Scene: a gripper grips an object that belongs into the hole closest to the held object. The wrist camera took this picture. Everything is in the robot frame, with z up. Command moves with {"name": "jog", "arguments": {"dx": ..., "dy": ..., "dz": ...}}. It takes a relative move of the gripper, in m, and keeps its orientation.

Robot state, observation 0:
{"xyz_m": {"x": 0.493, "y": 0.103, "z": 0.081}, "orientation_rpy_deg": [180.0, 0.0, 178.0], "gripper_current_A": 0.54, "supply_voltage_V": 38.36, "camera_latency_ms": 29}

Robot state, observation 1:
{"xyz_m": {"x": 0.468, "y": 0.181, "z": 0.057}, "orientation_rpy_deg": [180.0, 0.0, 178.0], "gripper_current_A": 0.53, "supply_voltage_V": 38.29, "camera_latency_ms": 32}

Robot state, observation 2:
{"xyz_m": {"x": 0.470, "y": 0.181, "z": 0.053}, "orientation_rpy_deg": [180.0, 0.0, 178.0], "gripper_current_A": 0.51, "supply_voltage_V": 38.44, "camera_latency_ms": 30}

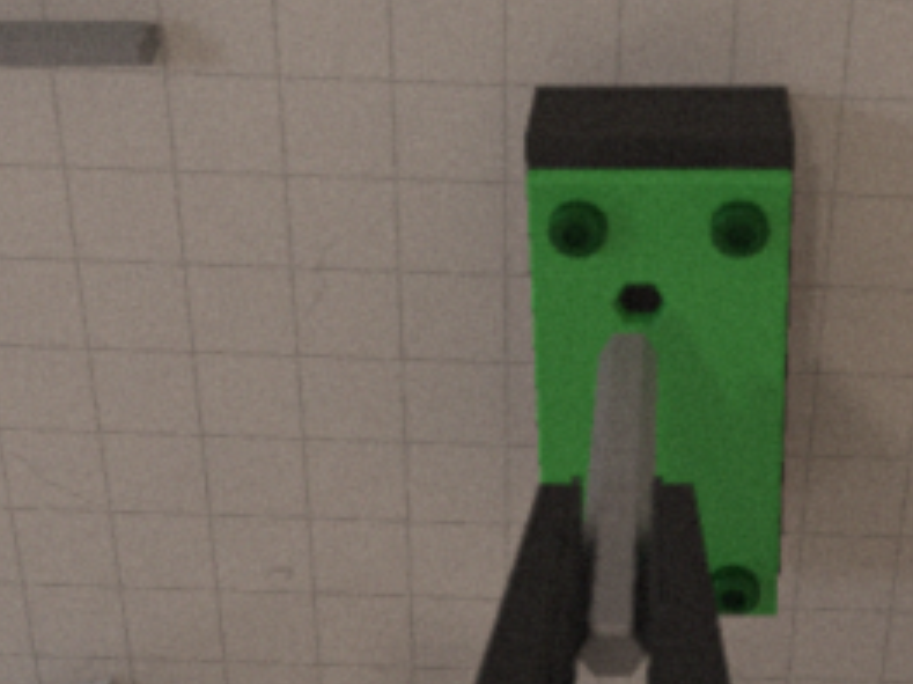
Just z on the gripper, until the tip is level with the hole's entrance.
{"name": "jog", "arguments": {"dx": 0.000, "dy": 0.000, "dz": -0.011}}

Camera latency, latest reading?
30 ms
